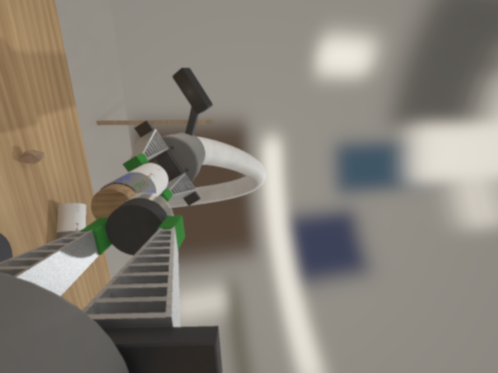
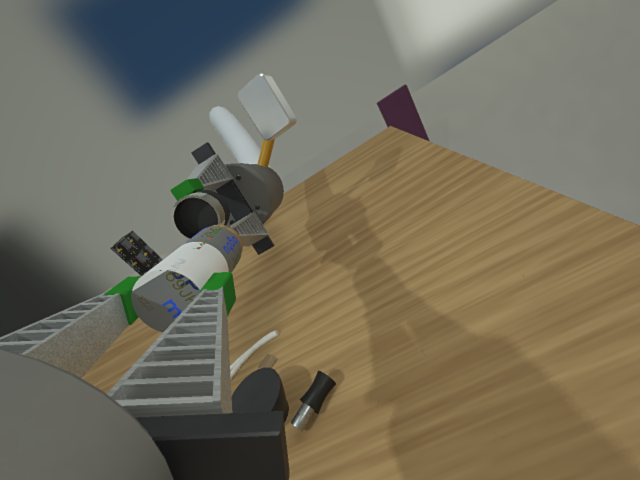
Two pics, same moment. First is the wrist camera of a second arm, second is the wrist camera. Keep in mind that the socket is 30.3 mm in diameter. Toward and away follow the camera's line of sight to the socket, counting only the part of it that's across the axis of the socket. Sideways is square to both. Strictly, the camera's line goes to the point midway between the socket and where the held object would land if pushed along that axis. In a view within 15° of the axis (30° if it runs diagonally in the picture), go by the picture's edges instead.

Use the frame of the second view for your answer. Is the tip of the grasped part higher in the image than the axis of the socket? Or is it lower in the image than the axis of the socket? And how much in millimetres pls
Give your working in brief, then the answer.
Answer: Tip at x=222, y=244, socket at x=195, y=219
Gap along the axis ≈ 1.1 mm
Pushed straight in, it lands at x=222, y=243
Its miss has a component of 24.7 px toward the bottom of the picture
Scale that way ≈ 1.39 px/mm
Offset = 24.7 / 1.39 = 17.8 mm
So: 17.8 mm lower
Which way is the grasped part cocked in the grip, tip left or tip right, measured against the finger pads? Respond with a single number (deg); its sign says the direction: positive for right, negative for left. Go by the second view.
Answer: 0
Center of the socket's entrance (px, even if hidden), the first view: x=148, y=215
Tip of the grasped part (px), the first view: x=112, y=209
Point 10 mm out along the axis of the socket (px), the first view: x=153, y=209
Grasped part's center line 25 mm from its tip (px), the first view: x=128, y=197
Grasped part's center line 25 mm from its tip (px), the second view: x=210, y=257
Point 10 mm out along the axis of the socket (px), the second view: x=190, y=223
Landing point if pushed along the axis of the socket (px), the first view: x=111, y=209
